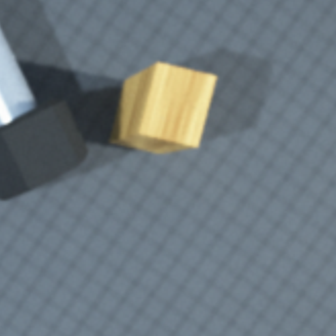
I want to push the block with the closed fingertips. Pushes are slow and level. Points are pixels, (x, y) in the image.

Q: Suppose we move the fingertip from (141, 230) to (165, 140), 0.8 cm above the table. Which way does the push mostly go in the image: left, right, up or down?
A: up

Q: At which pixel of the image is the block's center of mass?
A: (159, 111)

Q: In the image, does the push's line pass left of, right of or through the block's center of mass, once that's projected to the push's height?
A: Right of it

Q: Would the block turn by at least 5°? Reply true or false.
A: true
